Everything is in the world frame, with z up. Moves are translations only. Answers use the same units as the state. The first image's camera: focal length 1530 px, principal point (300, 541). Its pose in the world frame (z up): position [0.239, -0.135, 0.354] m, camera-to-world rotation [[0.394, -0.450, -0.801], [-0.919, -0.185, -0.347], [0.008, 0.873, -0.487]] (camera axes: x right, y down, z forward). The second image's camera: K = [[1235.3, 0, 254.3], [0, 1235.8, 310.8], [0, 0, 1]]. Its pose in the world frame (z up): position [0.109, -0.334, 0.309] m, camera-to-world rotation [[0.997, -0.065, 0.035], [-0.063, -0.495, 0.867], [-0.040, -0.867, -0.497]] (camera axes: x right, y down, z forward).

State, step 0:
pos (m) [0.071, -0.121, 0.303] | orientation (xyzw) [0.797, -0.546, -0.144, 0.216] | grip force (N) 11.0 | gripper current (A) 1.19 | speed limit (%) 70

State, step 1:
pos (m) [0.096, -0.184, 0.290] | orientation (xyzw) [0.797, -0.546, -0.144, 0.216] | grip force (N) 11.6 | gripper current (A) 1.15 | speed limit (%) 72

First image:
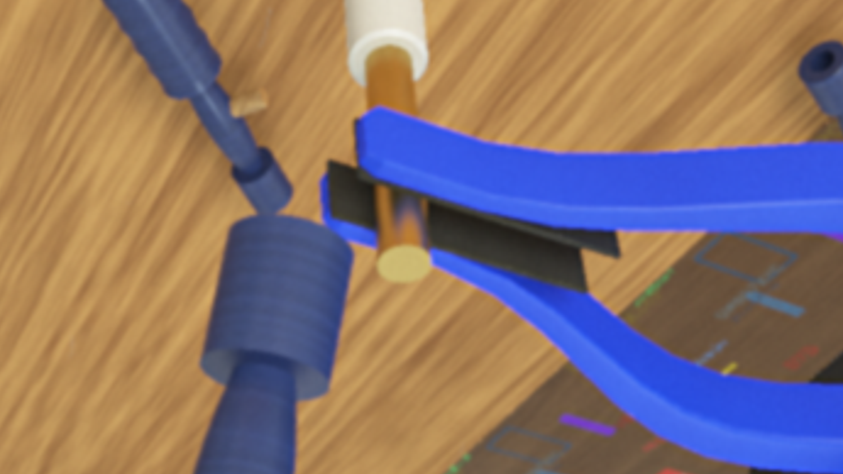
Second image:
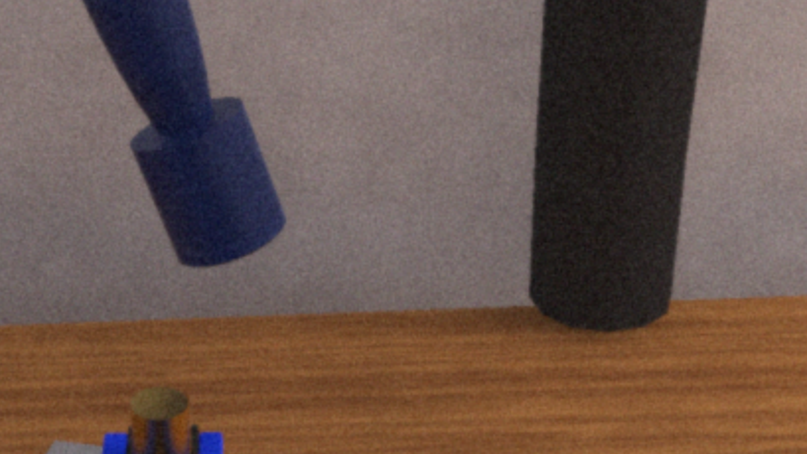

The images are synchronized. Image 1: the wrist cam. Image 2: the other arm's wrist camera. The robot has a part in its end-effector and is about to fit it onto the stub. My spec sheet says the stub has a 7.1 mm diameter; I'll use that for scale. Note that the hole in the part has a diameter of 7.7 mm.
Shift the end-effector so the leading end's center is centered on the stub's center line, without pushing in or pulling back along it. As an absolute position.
[0.086, -0.204, 0.291]
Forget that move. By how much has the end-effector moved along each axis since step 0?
[0.025, -0.063, -0.013]
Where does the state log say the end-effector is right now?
[0.096, -0.184, 0.290]
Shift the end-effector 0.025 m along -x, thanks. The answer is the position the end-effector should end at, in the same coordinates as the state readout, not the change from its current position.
[0.071, -0.184, 0.290]
